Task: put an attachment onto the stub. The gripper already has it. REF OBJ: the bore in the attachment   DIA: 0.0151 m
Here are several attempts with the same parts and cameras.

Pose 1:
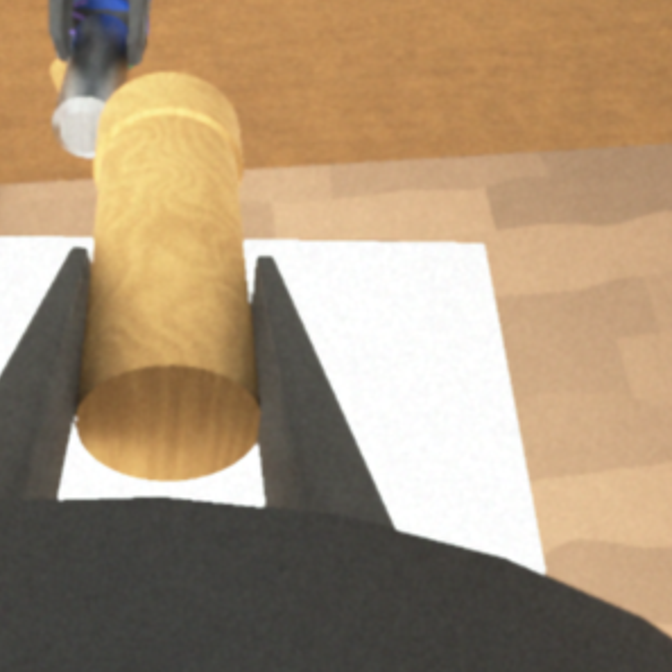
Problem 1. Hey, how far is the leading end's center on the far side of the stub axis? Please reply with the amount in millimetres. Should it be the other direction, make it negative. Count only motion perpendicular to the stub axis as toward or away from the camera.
-10.5
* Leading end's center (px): (168, 134)
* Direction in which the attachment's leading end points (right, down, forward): [-0.02, -0.65, 0.76]

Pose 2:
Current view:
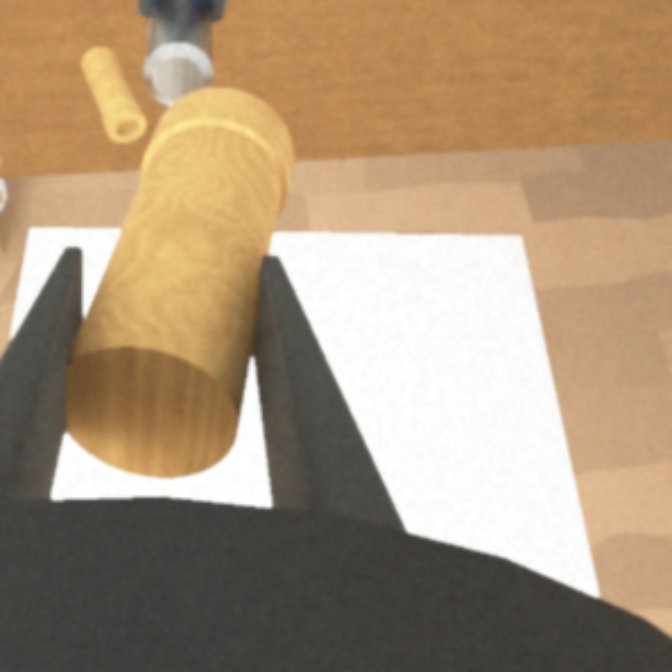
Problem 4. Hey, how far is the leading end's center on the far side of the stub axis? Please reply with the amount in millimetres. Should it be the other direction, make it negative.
5.6
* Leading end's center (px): (223, 151)
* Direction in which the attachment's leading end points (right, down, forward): [0.17, -0.59, 0.79]

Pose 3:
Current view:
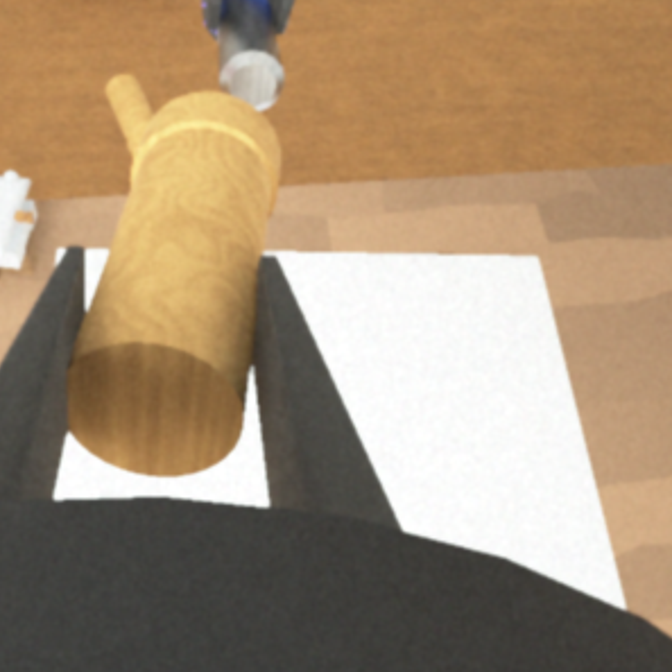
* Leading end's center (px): (211, 155)
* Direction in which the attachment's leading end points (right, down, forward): [0.13, -0.57, 0.81]

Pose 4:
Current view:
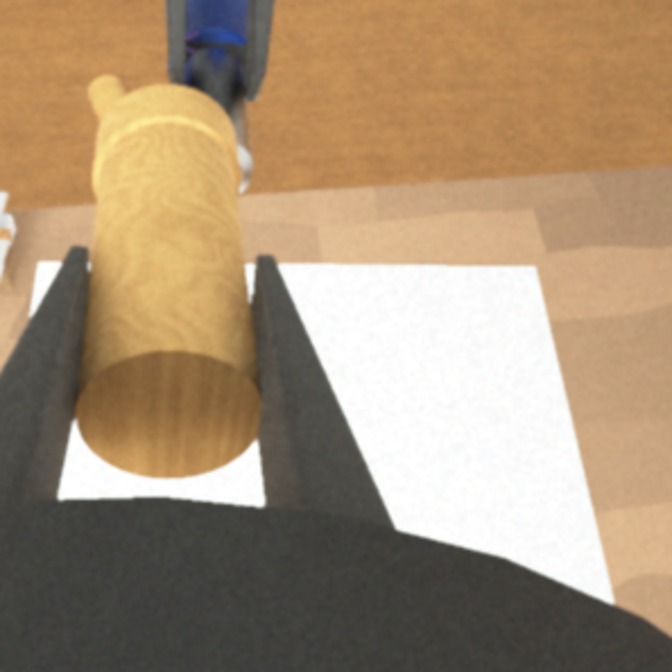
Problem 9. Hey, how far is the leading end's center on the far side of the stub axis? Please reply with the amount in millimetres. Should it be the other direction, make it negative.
-6.7
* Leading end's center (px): (166, 147)
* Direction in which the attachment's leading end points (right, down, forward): [-0.03, -0.60, 0.80]
